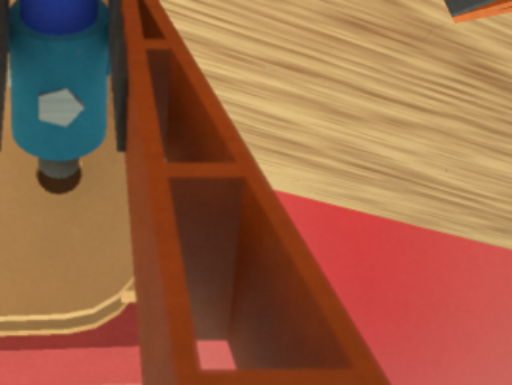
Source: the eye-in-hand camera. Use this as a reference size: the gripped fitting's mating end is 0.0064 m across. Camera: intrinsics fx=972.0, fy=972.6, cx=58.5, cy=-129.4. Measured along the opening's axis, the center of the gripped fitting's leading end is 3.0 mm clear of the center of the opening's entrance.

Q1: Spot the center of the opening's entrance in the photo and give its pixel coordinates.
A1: (59, 171)

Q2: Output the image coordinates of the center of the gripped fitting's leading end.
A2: (58, 164)

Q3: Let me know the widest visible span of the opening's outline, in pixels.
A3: 44 px

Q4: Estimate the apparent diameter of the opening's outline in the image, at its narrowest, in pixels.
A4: 42 px

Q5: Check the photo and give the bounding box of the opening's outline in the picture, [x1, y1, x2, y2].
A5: [37, 150, 81, 193]

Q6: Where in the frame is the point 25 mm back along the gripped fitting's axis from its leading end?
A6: (58, 27)

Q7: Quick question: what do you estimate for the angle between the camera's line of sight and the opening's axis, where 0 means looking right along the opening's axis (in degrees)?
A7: 25°

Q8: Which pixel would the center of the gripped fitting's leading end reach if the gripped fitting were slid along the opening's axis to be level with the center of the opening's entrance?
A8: (60, 172)

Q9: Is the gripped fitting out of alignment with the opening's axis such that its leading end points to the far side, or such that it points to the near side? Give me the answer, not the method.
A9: Near side

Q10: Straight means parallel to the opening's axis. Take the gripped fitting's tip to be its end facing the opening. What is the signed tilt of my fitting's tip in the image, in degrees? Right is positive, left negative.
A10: -7°

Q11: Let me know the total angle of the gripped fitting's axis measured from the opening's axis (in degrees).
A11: 25°
